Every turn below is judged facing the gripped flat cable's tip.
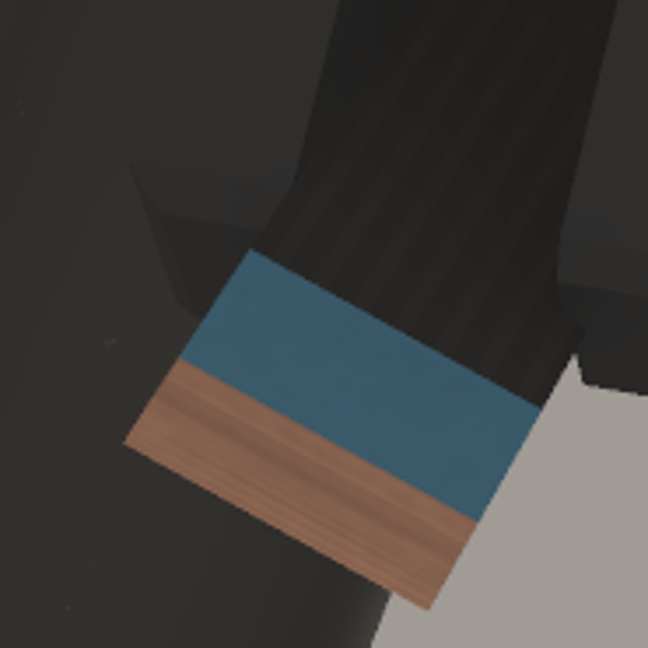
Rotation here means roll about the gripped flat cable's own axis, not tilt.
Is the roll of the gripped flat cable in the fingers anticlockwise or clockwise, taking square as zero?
Clockwise
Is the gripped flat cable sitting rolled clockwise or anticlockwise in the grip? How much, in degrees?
Clockwise, 23.2 degrees
